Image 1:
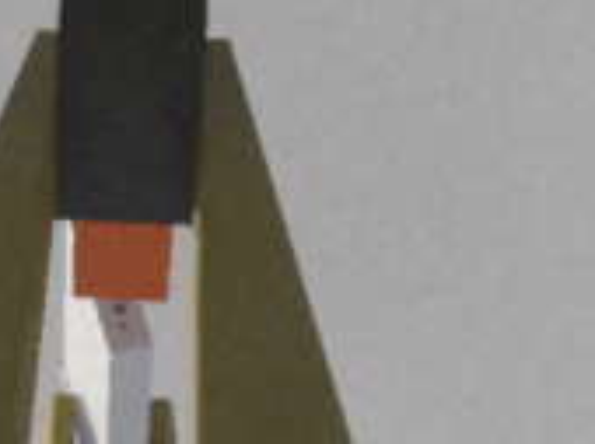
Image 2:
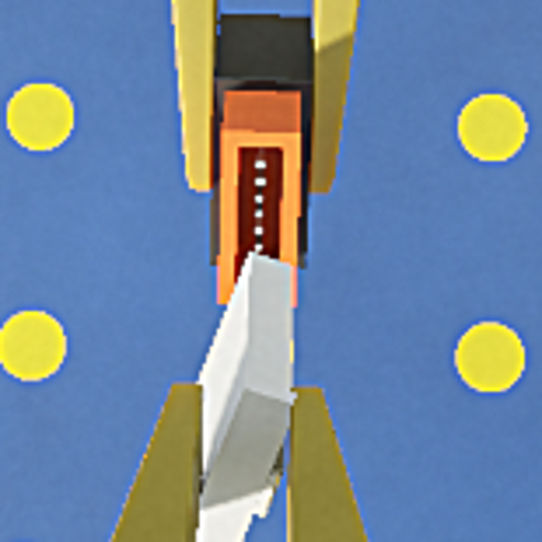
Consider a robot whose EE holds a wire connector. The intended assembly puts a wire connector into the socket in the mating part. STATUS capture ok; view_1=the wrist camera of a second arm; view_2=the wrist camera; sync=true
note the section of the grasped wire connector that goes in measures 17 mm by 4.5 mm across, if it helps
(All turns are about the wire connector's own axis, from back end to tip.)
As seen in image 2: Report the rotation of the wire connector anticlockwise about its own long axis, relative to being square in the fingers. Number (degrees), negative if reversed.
-18
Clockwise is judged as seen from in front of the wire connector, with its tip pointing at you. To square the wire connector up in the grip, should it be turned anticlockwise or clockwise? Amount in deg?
clockwise, 18°
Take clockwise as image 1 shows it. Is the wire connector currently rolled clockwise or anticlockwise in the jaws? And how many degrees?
anticlockwise, 18°
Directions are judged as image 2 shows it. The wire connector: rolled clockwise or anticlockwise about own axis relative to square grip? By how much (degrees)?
clockwise, 18°
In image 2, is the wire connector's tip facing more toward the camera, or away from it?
away
